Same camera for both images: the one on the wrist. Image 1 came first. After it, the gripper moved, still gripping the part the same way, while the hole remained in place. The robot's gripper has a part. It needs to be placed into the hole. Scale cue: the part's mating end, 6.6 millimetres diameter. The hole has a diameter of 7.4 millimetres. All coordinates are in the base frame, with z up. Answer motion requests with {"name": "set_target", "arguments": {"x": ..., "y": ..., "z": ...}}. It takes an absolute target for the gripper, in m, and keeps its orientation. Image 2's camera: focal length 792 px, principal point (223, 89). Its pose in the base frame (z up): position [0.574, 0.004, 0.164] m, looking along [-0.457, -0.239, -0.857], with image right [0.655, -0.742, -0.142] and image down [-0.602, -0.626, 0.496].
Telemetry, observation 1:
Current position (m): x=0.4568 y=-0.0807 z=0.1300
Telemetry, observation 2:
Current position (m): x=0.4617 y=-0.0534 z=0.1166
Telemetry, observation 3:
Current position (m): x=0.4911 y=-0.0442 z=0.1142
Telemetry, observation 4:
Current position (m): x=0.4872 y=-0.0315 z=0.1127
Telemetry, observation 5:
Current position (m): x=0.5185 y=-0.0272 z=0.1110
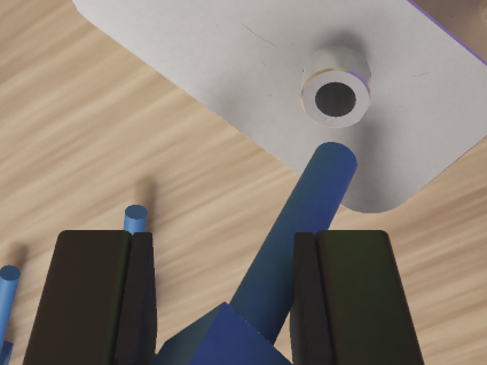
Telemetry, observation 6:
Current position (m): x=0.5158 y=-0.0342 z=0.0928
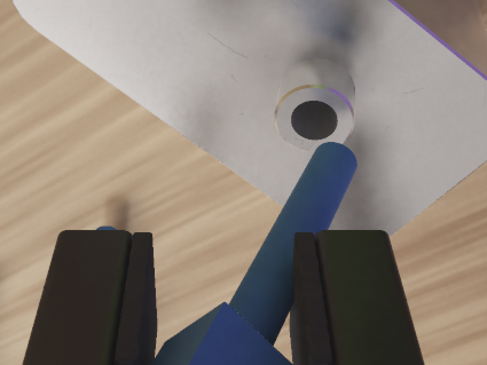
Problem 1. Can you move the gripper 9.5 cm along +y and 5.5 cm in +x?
{"name": "set_target", "arguments": {"x": 0.5708, "y": 0.0608, "z": 0.0928}}
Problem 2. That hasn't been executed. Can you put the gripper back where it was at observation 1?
{"name": "set_target", "arguments": {"x": 0.4568, "y": -0.0807, "z": 0.1300}}
